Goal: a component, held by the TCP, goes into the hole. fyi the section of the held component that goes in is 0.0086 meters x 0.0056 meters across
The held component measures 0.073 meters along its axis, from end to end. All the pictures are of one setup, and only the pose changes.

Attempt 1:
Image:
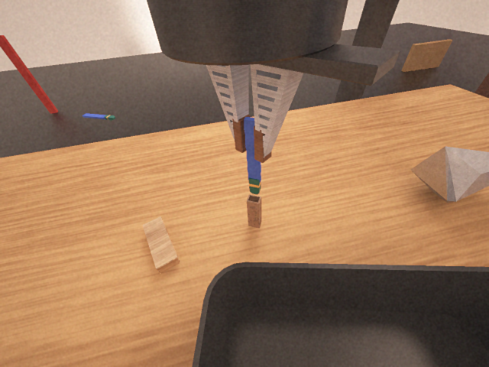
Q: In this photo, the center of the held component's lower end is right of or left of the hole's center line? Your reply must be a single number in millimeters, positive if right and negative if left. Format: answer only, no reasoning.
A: +1.3

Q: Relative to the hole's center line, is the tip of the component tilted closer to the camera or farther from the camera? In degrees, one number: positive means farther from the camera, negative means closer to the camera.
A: +4

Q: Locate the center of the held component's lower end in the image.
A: (255, 192)

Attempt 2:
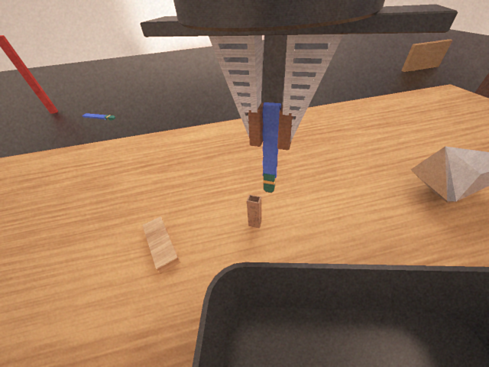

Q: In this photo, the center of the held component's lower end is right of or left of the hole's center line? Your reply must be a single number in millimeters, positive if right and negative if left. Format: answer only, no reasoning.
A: +12.9

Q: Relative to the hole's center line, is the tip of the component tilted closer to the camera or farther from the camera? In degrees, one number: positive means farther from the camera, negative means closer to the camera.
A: 0

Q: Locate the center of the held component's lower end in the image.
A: (269, 191)

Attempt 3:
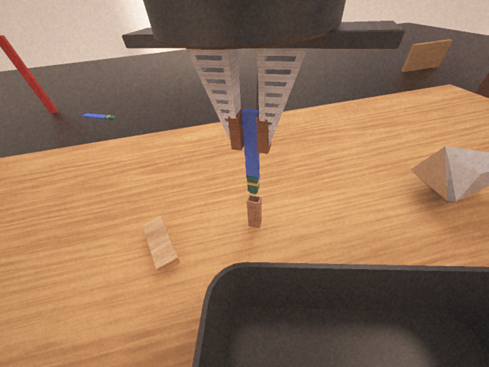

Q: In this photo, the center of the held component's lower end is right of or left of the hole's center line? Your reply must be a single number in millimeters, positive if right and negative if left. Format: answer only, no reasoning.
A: 0.0

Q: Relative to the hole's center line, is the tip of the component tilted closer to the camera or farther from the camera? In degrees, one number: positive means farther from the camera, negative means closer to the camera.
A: 0

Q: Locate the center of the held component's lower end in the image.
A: (253, 192)

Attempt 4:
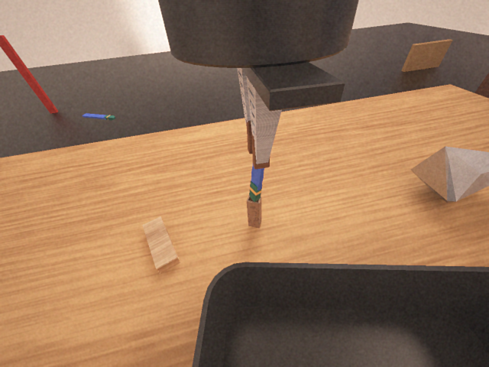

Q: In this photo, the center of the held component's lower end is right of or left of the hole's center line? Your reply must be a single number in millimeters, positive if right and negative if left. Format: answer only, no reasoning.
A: +0.3

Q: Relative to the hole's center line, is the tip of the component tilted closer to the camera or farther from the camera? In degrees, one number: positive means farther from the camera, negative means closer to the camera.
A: +1

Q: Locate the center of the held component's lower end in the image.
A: (254, 199)

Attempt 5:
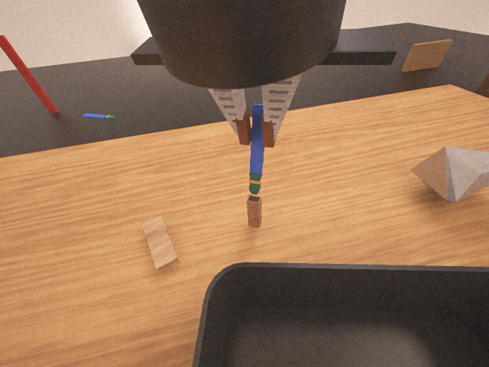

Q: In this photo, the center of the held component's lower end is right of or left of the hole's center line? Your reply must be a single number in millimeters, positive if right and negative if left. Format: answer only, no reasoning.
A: +0.6

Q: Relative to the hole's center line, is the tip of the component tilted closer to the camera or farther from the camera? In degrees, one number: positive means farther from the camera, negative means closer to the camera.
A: -15

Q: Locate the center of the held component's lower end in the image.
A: (254, 193)

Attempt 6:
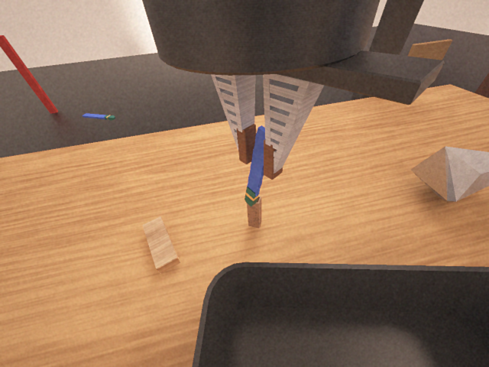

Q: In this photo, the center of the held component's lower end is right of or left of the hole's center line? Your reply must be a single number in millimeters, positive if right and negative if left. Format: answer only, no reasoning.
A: -3.7

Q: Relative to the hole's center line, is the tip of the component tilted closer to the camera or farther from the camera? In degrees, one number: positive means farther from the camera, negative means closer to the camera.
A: +6

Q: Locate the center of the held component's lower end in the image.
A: (249, 203)

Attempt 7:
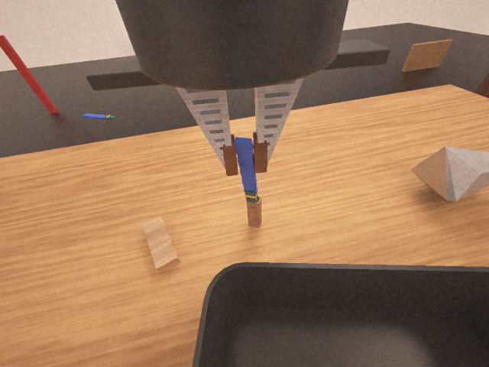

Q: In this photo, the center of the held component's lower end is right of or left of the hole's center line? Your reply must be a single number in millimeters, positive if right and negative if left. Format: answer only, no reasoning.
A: -1.3

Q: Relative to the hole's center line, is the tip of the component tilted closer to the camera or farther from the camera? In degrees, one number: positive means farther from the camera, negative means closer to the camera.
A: +12

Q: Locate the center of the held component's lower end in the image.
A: (252, 201)

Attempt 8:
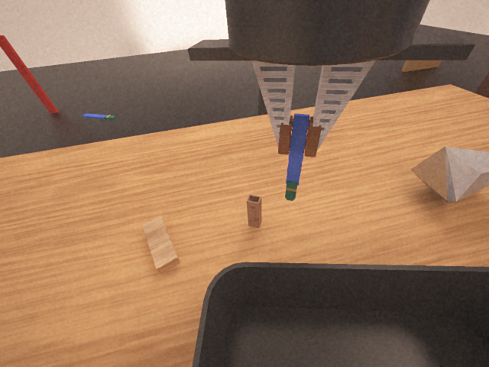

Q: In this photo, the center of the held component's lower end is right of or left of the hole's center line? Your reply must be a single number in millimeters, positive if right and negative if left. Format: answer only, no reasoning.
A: +31.0

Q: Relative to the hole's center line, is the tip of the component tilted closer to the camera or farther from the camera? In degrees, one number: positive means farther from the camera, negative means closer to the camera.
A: -8

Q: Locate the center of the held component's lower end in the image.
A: (289, 199)
